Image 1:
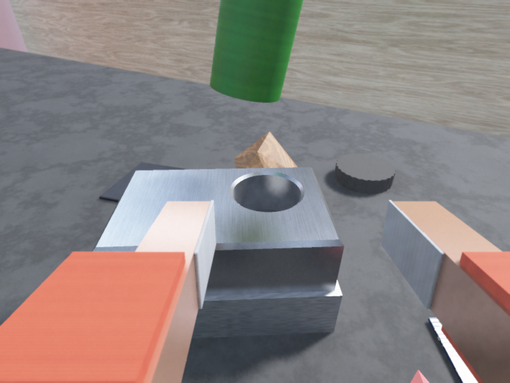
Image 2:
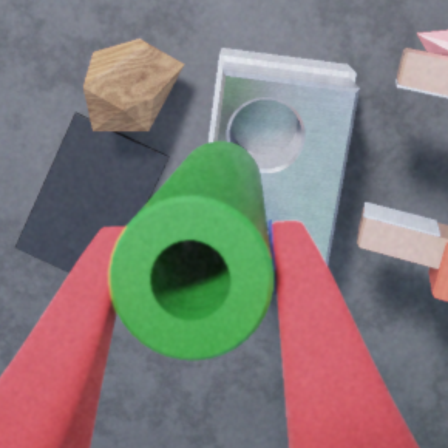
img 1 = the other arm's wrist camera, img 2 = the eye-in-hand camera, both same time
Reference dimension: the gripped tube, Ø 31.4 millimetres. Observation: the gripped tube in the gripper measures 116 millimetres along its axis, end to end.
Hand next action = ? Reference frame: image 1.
Swing the gripped tube's back end 11.0° to the left and 2.7° toward the viewer, pivoting on its leading end. Shift the gripped tube 10.2 mm to the right and 16.9 mm toward the viewer. Then slide it straight in.
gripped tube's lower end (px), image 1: (245, 90)
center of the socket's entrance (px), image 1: (267, 189)
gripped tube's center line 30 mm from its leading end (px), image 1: (259, 14)
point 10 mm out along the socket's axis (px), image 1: (267, 171)
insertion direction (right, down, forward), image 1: [-0.01, 0.84, 0.55]
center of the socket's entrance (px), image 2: (265, 135)
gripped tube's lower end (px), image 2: (220, 182)
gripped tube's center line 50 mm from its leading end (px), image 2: (211, 209)
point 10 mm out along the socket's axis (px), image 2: (266, 142)
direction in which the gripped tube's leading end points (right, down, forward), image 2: [0.06, -0.01, 1.00]
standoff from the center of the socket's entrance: 40.9 mm
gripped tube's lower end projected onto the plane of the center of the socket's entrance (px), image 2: (223, 150)
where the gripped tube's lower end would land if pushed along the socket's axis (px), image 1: (246, 171)
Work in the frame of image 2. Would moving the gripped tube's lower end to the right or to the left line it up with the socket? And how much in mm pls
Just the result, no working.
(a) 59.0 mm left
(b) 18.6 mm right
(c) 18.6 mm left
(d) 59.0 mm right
b
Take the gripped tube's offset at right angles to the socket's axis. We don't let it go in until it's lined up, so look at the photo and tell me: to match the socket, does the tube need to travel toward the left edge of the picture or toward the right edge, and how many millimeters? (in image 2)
Toward the right edge, 18.6 mm
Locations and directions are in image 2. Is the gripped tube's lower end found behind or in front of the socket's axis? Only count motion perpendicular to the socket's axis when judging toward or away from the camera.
behind
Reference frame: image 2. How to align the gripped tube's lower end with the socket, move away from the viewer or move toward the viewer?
toward
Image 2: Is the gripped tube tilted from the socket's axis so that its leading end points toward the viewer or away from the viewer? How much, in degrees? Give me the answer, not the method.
away, 11.3°
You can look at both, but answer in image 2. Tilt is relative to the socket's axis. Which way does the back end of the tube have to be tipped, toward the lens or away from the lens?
Away from the lens
